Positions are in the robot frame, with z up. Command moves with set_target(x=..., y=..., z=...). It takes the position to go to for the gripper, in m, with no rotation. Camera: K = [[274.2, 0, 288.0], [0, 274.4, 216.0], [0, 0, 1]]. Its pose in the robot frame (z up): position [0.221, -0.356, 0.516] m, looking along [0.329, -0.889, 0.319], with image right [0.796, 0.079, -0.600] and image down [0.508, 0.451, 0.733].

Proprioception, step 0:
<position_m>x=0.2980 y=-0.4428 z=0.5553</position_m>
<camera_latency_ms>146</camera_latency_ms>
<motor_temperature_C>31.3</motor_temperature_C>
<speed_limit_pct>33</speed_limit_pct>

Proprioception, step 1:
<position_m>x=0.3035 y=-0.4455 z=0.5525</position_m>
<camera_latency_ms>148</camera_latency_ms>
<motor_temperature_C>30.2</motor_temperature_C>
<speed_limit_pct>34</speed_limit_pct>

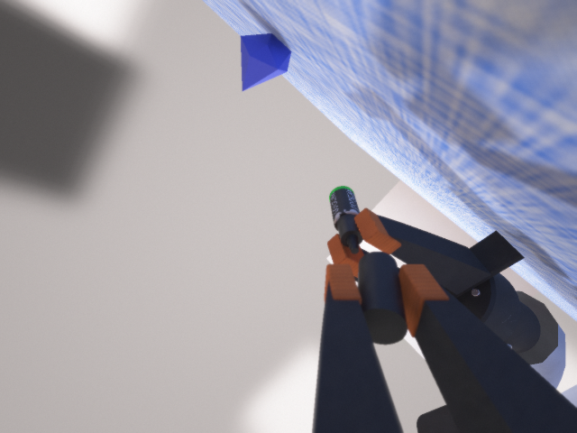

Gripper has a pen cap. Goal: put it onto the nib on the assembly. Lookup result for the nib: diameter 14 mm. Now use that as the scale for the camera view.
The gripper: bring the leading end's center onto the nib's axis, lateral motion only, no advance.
set_target(x=0.3024, y=-0.4472, z=0.5617)
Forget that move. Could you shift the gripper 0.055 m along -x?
set_target(x=0.2485, y=-0.4455, z=0.5525)
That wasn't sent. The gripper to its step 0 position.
set_target(x=0.2980, y=-0.4428, z=0.5553)
